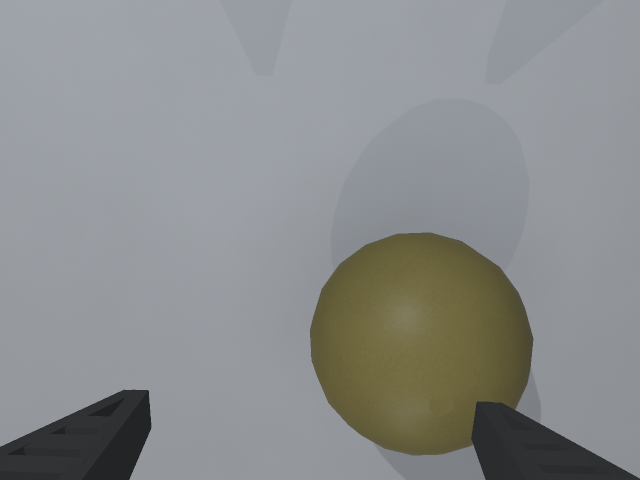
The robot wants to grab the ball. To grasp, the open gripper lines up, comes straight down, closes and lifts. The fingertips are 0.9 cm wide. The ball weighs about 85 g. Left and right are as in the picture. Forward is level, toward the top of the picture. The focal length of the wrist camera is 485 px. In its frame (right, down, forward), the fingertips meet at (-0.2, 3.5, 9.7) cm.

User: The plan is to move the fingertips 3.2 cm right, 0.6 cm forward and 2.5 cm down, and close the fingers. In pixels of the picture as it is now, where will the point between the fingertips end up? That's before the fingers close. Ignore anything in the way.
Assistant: (442, 331)

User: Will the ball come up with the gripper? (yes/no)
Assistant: no

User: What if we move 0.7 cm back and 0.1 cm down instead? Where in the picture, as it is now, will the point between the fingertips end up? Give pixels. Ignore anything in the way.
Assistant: (312, 442)

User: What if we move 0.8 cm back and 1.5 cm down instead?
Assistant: (313, 402)

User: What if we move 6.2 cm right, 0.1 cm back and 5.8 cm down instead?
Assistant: (515, 302)

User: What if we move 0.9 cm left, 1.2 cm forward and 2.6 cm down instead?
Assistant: (279, 304)
